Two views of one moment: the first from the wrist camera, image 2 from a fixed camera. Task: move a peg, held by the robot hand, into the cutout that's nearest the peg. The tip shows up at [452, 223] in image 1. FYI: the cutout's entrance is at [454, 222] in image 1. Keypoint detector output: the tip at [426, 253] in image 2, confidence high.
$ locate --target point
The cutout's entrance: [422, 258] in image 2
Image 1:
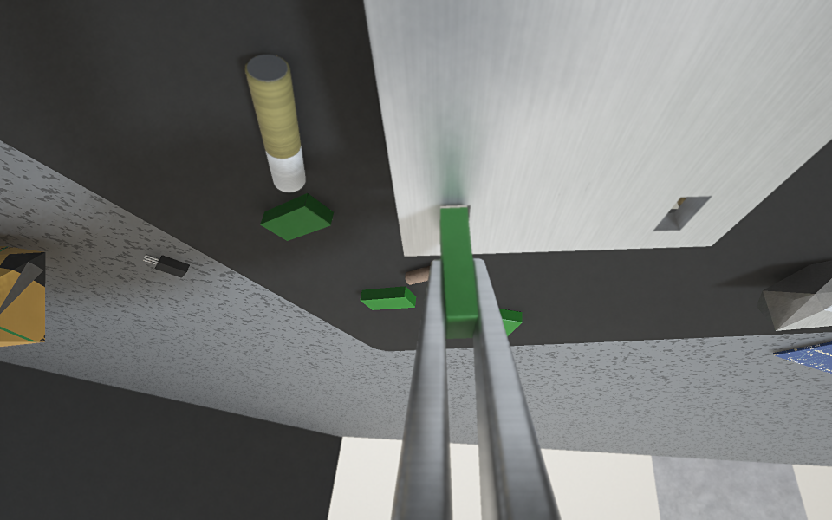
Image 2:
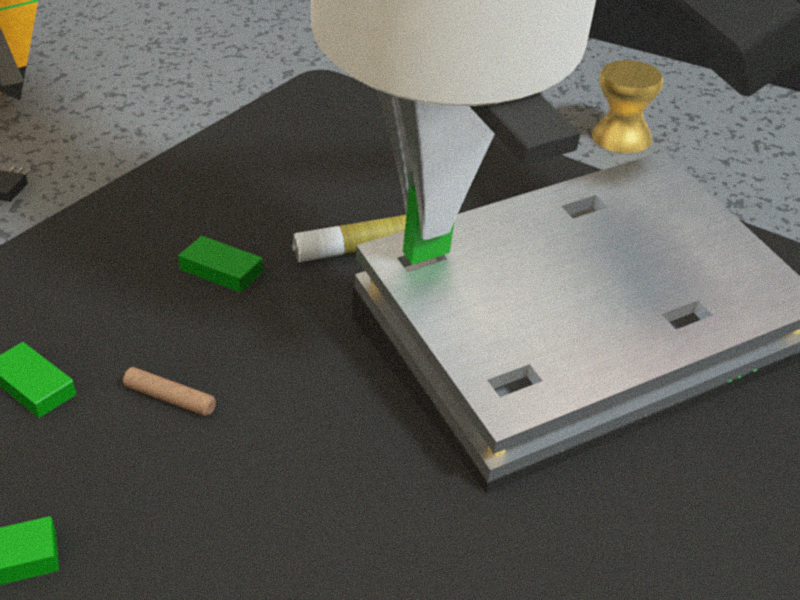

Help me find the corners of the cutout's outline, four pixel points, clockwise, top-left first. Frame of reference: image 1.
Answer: [440, 206], [470, 205], [467, 237], [440, 238]
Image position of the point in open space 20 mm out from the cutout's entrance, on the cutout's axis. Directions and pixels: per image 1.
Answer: [459, 296]
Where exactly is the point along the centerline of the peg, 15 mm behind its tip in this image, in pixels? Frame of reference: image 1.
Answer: [456, 278]
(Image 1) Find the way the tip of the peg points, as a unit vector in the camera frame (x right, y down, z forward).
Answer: [-0.02, -0.88, 0.48]
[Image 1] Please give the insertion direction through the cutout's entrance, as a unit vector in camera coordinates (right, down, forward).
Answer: [-0.01, -0.88, 0.48]
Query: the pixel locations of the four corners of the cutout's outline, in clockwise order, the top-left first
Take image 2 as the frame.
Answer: [396, 257], [436, 245], [447, 259], [407, 272]
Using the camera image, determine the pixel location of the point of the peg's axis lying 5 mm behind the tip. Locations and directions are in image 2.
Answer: [427, 241]
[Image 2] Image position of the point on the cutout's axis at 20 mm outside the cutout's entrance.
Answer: [427, 210]
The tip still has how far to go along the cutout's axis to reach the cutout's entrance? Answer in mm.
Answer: 1 mm
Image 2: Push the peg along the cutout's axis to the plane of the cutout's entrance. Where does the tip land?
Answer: [425, 255]
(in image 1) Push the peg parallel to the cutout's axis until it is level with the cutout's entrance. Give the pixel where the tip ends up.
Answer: [452, 219]
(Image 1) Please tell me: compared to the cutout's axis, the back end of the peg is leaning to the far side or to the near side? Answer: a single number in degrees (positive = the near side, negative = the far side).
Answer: 0.0
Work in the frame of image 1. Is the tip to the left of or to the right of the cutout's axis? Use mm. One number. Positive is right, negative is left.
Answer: 0
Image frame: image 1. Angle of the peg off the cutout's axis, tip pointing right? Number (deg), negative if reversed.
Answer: -0.7
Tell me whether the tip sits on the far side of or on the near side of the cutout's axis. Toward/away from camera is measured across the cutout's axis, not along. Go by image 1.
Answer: Near side
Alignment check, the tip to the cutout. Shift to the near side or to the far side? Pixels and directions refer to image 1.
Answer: Far side
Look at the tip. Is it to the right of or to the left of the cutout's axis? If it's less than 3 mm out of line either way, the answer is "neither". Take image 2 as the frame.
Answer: neither
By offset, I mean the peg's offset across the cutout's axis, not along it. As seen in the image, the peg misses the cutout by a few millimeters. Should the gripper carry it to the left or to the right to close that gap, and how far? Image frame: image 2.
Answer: To the left, 1 mm
